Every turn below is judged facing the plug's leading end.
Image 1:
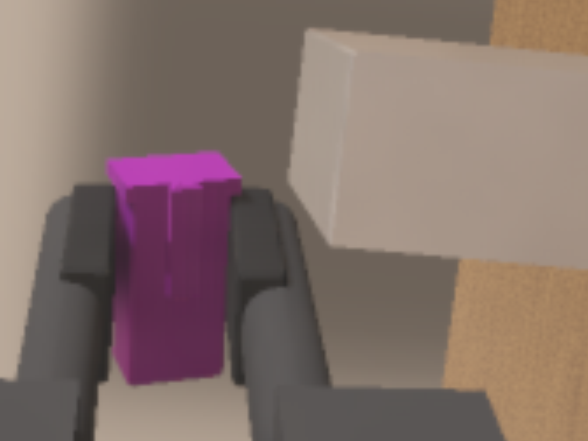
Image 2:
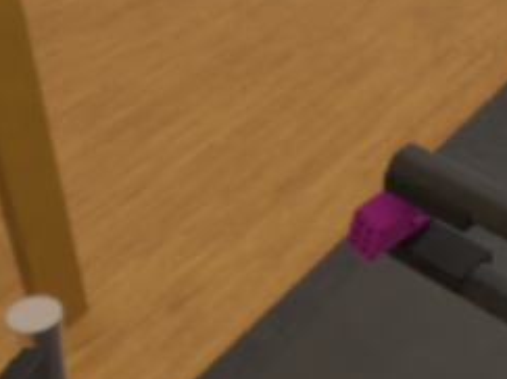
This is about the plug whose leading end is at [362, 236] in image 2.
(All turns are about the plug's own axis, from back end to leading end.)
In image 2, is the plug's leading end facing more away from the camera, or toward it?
toward
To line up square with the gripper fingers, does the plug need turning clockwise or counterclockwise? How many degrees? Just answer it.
counterclockwise, 16°
